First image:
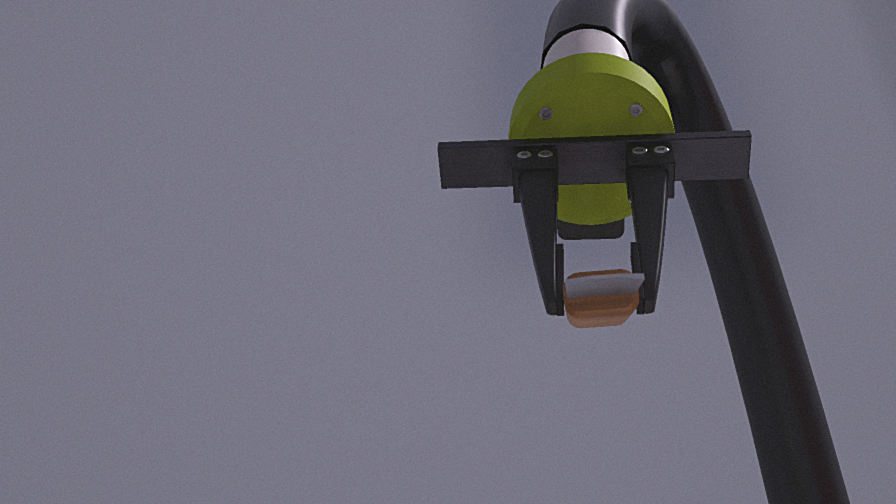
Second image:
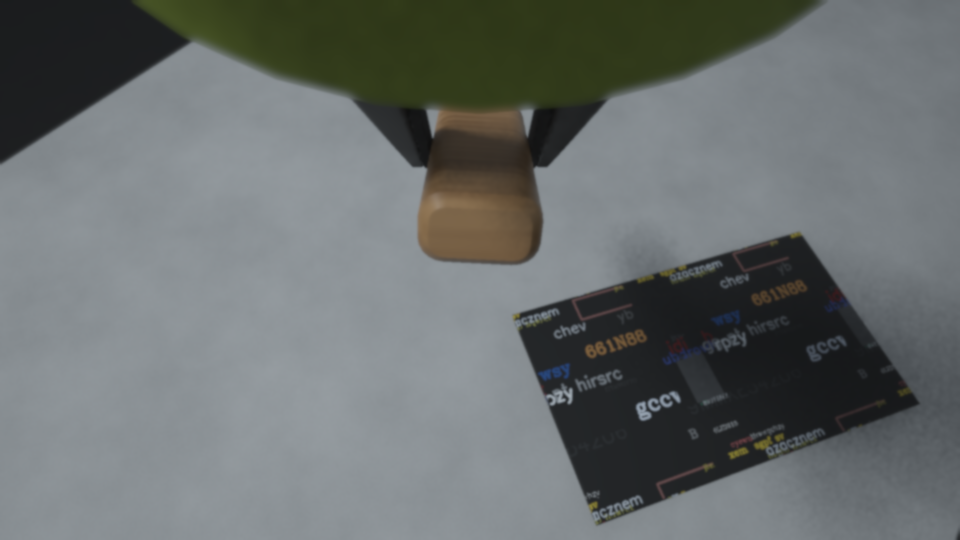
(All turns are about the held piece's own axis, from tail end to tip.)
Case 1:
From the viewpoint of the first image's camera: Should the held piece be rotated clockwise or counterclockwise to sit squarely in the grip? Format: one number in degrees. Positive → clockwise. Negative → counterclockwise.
3
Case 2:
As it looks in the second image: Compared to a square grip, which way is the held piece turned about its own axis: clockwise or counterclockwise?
Clockwise
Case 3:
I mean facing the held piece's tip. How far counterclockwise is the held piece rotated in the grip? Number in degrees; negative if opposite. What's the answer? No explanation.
3
